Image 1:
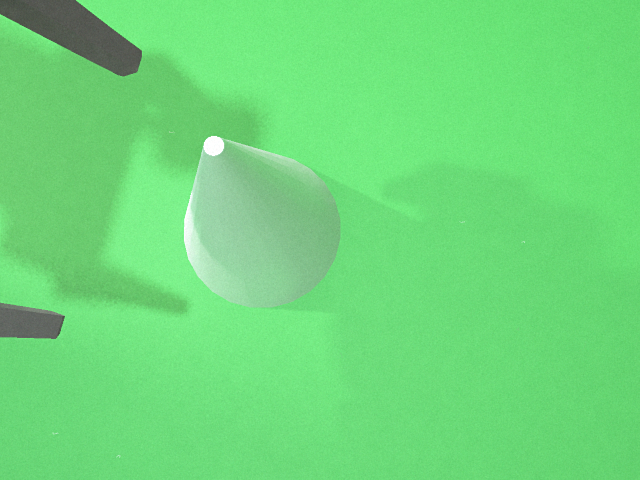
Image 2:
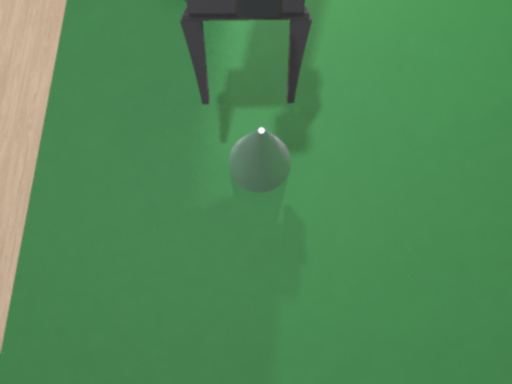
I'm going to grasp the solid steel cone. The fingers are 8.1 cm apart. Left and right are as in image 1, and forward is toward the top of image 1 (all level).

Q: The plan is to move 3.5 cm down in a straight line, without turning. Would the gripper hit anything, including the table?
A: No.
